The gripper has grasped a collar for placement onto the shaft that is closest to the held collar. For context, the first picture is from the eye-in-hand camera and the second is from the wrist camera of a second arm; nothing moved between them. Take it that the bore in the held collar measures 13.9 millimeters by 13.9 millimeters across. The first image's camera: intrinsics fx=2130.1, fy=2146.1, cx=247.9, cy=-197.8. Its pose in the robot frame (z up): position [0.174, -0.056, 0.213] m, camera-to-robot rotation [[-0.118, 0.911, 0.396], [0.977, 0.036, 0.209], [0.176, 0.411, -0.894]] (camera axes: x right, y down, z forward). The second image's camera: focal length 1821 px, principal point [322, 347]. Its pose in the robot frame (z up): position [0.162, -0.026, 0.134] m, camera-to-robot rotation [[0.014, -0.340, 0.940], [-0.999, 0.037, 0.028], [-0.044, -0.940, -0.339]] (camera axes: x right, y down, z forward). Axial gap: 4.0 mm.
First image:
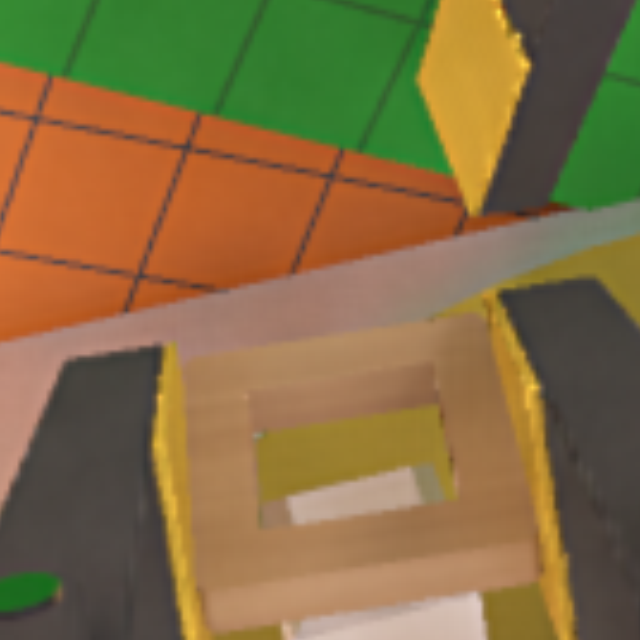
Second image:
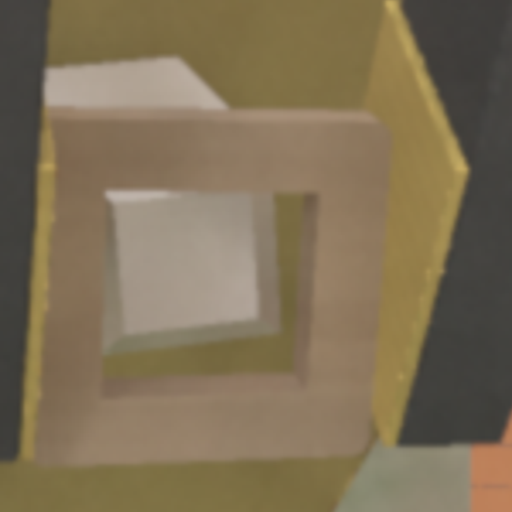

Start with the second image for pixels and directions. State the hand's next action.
Roll the collar 6 degrees anticlockwise, as seen from its rear end. Then slide it straight on.
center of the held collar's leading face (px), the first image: [356, 486]
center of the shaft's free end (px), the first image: [362, 527]
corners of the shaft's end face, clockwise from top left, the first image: [286, 497], [410, 467], [442, 560], [312, 592]
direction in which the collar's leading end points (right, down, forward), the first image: [0.14, 0.89, 0.44]
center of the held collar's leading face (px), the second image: [198, 278]
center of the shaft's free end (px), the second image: [187, 261]
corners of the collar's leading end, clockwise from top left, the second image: [26, 105], [376, 109], [352, 433], [22, 444]
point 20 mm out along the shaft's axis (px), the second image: [248, 354]
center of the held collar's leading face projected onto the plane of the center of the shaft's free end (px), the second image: [187, 261]
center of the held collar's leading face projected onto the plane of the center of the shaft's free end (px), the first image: [362, 527]
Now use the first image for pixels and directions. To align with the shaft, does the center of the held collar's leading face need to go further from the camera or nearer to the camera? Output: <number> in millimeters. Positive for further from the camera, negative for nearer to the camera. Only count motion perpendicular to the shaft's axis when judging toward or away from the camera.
0
